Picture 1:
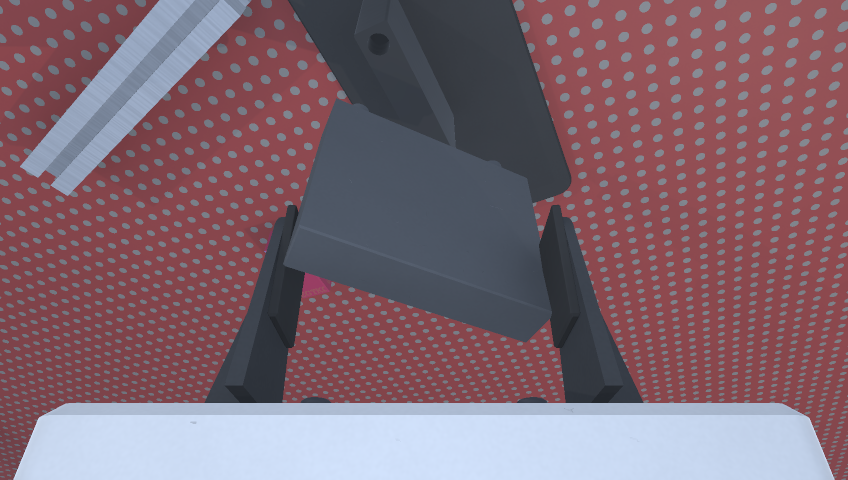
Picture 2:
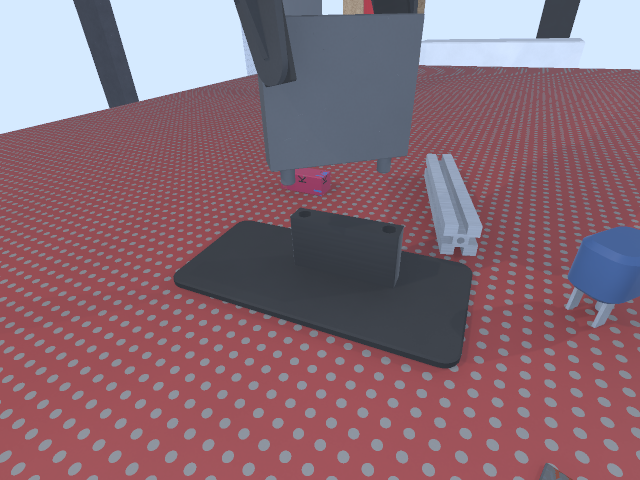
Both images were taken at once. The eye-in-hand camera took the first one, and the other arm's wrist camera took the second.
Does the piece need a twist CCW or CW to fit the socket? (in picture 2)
It needs a 40° twist CW.

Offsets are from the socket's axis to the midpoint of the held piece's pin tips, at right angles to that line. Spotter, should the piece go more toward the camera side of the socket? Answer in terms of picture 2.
No

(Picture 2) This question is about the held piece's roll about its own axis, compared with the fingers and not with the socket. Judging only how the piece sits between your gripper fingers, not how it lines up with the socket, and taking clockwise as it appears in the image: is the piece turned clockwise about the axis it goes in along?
Yes

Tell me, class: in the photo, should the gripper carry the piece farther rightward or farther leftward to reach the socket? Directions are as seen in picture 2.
It should carry it farther rightward.

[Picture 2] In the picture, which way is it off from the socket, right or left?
left

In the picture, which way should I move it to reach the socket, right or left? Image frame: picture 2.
right
